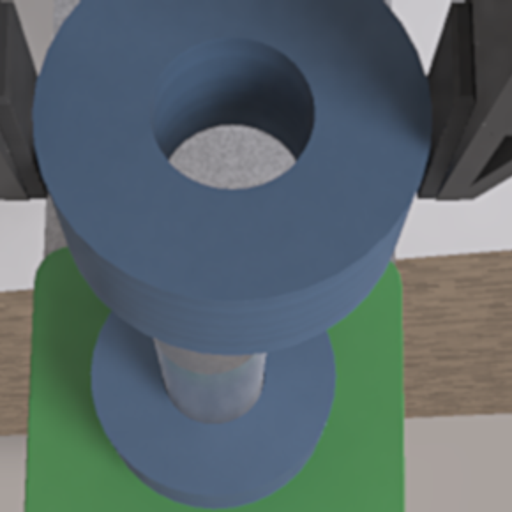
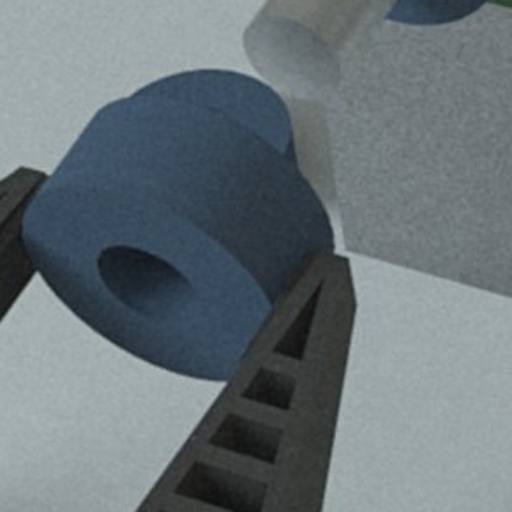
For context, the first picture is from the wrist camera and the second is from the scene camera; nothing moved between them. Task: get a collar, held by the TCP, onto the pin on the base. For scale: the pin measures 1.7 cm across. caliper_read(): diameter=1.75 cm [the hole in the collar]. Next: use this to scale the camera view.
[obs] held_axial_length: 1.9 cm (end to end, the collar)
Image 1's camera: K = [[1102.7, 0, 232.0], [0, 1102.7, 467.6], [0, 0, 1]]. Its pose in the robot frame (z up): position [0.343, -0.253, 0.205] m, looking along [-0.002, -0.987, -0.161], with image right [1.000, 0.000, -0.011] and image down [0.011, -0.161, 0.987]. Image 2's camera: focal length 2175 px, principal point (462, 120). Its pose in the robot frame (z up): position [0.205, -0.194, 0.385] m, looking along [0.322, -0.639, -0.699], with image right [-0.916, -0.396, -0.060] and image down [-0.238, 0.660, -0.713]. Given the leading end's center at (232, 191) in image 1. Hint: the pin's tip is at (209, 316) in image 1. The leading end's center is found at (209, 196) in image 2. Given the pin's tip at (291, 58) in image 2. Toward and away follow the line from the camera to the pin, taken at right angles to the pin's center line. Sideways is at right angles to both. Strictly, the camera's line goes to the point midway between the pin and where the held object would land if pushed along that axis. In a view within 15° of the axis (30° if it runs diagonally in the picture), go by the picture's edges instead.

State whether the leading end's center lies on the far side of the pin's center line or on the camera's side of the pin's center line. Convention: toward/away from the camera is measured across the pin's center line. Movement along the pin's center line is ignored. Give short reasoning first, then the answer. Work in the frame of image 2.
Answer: Image 2: leading end at (209, 196), pin at (291, 58)
Image 1: leading end at (232, 191), pin at (209, 316)
Let g be the gap along the axis, d the offset away from image 2's camera, and s the offset to the right in image 2
s ≈ 1.6 mm
In image 2 it looks 24.1 mm out along the axis: 0.78 g + 0.62 d = 24.1
In image 1 it looks 3.8 mm across the axis (right is positive): 0.58 d - 0.82 s = 3.8
Solving: g = 23.9 mm, d = 8.8 mm
Answer: far side
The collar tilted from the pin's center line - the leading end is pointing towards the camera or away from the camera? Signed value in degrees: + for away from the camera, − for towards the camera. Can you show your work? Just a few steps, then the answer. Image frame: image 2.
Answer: If it were straight, the collar would be seen about 56° from end-on
It's seen about 58° from end-on
Its tail end leans 58 - 56 = 2° away from the camera, so its leading end points towards the camera
Answer: -2
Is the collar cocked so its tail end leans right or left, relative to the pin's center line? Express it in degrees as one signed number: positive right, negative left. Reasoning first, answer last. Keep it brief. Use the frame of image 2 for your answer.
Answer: Leading end at (209, 196)
10 mm back along its center line: (178, 244)
If it were straight, that would be at (177, 242)
The difference has a component of 1.4 px right
At about 6.78 px/mm, that's 1.4 / 6.78 = 0.2 mm
Its tail end leans asin(0.2 / 10) = 1° that way, so its leading end points left
Answer: 1
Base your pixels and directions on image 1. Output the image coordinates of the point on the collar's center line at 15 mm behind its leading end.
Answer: (232, 129)
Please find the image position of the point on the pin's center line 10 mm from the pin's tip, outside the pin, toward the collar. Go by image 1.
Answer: (208, 293)
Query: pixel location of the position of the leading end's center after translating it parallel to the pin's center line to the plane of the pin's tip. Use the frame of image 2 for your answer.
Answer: (280, 93)
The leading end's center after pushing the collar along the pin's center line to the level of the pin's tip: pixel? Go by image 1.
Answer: (232, 259)
